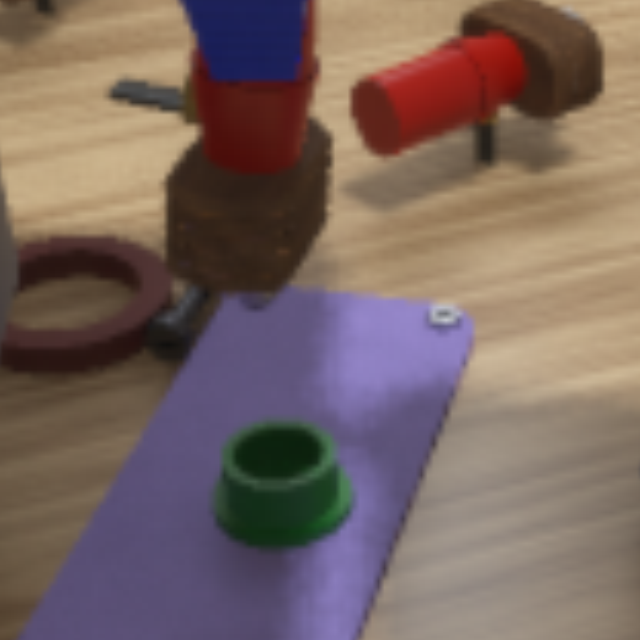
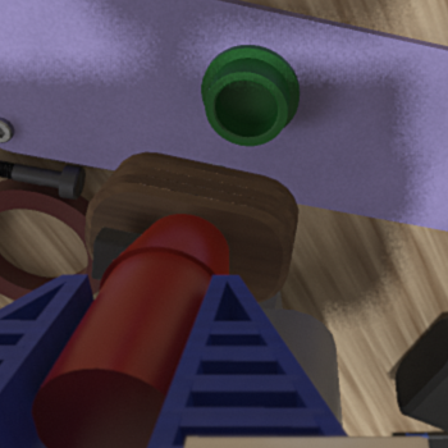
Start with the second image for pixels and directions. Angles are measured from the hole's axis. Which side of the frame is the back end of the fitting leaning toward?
Left
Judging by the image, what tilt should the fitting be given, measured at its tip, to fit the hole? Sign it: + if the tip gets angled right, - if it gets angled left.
-3.8°
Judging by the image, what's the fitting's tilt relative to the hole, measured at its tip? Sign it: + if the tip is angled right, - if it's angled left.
3.8°
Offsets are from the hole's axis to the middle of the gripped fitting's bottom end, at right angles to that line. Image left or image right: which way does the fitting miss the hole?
Image left
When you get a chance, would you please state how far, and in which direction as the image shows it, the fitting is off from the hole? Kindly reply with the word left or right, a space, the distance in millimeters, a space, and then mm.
left 1.7 mm
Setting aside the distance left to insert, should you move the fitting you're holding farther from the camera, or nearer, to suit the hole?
Nearer
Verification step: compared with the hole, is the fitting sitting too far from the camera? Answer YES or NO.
YES
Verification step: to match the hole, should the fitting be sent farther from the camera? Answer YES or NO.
NO
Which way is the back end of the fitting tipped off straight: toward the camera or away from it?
The back end is tipped toward the camera.
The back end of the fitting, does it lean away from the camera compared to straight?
No
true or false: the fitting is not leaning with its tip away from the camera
false
